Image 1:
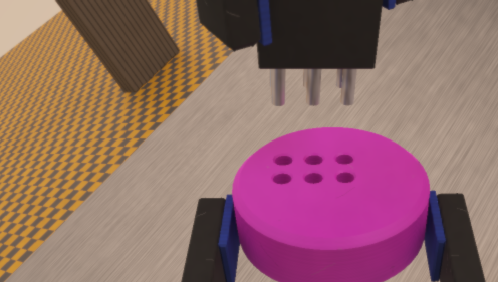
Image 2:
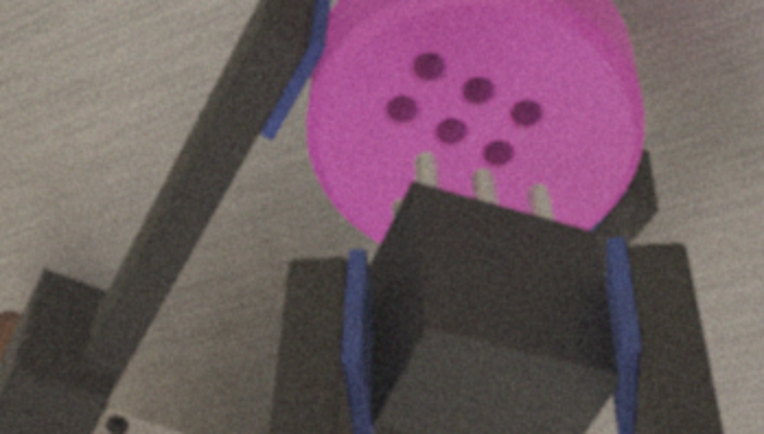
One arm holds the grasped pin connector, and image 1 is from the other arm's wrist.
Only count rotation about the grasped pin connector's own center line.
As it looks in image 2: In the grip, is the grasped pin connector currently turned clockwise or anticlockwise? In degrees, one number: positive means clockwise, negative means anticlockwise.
26
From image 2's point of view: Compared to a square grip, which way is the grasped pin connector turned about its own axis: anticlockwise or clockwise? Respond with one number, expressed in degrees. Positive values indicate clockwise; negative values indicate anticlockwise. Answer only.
26
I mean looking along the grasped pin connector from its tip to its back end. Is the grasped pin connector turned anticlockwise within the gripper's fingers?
Yes
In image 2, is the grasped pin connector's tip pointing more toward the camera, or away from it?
Away
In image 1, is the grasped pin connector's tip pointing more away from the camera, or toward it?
Away
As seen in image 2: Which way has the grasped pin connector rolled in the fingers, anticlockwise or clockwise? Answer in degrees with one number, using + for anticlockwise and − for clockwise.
-26
